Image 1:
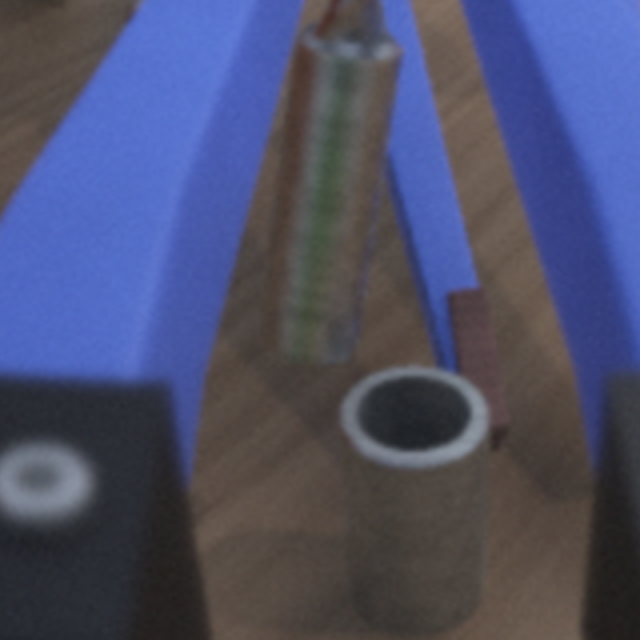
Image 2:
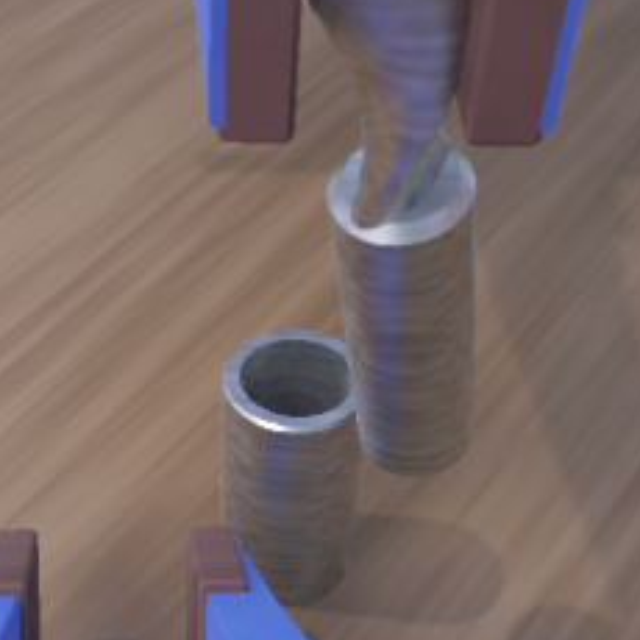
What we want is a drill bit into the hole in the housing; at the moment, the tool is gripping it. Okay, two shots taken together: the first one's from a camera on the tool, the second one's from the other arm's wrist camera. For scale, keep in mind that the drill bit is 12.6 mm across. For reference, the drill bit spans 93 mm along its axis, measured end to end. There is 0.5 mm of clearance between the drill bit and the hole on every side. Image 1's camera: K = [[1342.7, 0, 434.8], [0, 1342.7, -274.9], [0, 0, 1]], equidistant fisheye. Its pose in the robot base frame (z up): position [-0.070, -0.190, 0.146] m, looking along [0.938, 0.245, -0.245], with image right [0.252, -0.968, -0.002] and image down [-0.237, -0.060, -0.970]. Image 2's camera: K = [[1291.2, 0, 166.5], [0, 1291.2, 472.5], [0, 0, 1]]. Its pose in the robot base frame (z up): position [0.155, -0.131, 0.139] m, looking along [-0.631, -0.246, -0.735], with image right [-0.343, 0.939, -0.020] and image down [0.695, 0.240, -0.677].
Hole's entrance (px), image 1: [413, 412]
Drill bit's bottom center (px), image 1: [304, 348]
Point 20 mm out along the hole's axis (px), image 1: [411, 283]
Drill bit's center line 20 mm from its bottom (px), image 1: [325, 204]
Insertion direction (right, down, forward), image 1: [0.00, 0.97, 0.24]
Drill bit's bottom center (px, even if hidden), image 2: [415, 433]
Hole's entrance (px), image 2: [296, 377]
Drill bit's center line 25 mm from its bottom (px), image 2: [407, 297]
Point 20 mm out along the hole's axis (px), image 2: [306, 241]
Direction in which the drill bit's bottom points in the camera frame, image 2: [0.20, 0.50, 0.85]
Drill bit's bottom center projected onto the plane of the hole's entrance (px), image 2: [414, 443]
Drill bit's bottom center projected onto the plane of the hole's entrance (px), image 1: [305, 357]
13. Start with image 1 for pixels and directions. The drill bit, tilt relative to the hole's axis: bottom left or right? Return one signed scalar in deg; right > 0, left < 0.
-10
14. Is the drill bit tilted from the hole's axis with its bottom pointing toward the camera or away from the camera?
Toward
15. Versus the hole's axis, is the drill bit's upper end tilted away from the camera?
Yes
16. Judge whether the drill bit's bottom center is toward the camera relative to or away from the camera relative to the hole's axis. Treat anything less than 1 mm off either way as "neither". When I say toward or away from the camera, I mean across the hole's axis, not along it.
Away
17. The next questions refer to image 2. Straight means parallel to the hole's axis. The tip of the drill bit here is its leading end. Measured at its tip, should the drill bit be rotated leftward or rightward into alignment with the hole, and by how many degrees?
Leftward, 8°
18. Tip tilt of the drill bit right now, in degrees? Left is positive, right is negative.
-8°
